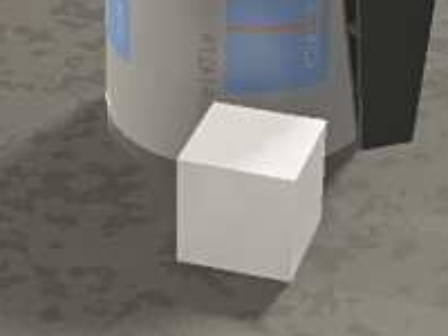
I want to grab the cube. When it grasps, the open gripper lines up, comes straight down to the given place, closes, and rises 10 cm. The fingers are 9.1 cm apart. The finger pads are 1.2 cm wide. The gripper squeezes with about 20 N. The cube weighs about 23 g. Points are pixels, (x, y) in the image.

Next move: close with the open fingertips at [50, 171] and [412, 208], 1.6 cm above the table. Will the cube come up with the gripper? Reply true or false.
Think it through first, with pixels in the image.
Way in: clear.
The fingers overlap it by 1.4 cm from their tips.
Width at the pads: 3.0 cm
Once gripped, the pads press on it about 5° from head-on.
Weight: about 23 g
Center of mass: [251, 190], 0.2 cm horizontally from the middle of where it's gripped
The pads can hold that.
Answer: true
